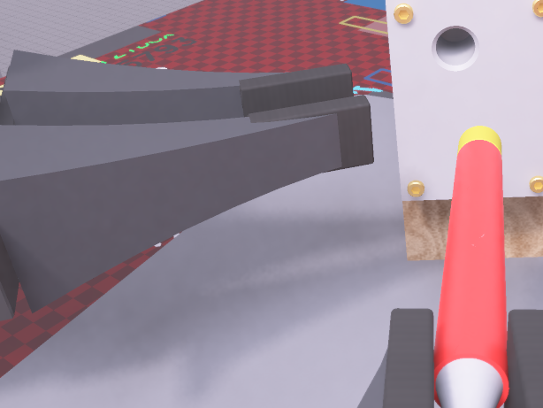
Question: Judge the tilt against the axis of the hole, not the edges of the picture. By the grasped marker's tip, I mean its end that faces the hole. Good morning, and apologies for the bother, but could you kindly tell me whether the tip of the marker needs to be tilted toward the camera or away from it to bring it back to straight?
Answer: Toward
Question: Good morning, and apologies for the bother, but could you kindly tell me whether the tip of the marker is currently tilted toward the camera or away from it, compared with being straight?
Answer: Away
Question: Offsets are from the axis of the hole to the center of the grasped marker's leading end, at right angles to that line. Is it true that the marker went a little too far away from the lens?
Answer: Yes
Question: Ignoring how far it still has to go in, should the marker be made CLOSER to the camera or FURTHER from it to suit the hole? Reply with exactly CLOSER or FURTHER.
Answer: CLOSER
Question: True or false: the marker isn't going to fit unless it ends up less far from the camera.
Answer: True
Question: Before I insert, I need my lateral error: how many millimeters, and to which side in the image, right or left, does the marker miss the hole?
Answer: 5.8 mm, right
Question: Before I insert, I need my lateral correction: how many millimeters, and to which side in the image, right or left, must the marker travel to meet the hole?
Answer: 5.8 mm, left
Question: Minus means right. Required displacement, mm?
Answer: 5.8 mm
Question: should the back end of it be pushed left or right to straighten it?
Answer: right
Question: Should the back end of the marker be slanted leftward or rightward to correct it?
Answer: It should be slanted rightward.
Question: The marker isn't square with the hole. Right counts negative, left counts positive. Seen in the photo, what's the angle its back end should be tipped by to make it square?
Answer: -2.5°
